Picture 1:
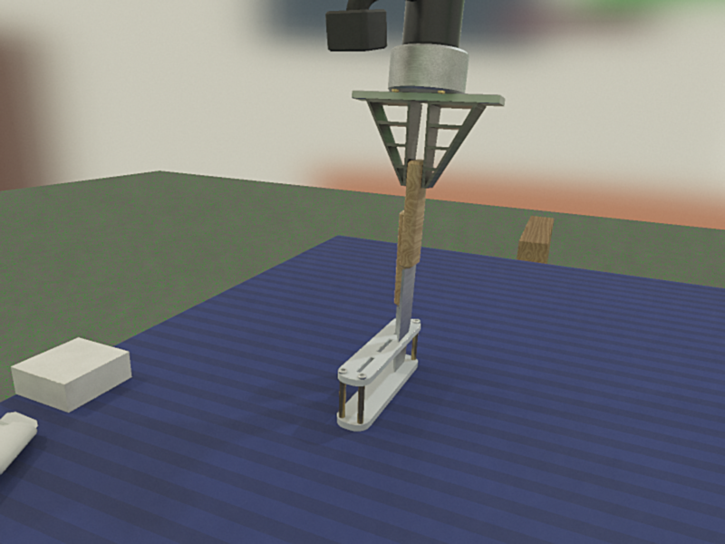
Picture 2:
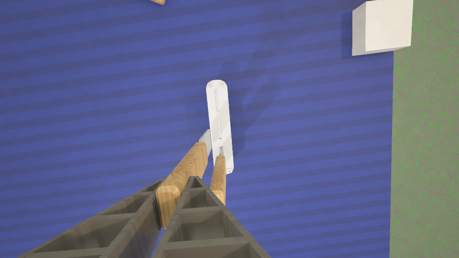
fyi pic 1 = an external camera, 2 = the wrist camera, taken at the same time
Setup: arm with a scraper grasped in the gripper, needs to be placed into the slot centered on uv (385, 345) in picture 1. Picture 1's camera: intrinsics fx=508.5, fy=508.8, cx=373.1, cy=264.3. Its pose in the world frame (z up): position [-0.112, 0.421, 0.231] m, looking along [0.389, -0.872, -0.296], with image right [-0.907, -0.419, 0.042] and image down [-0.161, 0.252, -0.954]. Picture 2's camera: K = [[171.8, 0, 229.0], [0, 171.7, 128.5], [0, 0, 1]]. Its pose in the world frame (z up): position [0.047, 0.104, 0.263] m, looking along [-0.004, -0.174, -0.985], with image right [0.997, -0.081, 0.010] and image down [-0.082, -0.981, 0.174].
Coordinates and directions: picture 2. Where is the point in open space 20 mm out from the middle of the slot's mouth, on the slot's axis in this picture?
(218, 132)
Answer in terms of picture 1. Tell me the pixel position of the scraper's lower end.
(403, 337)
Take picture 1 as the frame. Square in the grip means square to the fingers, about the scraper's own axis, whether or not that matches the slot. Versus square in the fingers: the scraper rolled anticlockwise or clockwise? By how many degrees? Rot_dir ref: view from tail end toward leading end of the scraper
0°
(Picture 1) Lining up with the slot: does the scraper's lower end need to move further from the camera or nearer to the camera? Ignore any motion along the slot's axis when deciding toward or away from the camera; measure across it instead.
nearer
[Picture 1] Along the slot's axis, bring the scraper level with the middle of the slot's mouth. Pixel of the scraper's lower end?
(402, 344)
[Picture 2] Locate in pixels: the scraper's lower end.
(210, 138)
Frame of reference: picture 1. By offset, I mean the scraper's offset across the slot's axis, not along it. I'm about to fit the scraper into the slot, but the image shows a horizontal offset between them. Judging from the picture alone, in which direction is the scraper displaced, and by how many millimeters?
Right, 15 mm.
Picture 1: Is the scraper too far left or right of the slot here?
right
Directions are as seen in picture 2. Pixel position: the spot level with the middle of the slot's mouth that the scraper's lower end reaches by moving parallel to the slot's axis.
(210, 136)
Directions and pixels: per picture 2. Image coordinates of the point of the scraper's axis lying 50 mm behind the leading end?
(203, 149)
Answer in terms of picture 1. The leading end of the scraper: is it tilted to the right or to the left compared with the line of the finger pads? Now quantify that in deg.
left, 1°
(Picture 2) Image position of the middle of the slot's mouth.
(219, 129)
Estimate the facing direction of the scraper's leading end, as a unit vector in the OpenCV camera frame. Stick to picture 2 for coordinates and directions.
[0.02, -0.17, 0.99]
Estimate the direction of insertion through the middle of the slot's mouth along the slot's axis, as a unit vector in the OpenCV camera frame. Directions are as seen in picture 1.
[-0.04, 0.95, 0.30]
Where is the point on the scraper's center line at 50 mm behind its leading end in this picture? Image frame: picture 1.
(408, 280)
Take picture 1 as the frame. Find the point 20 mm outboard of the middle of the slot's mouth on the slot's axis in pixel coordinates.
(386, 323)
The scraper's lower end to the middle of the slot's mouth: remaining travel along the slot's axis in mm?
6 mm
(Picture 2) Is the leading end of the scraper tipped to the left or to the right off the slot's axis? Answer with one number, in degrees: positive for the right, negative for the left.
1
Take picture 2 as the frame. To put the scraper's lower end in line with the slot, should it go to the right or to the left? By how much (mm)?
right, 11 mm
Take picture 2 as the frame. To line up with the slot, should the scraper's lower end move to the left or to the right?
right
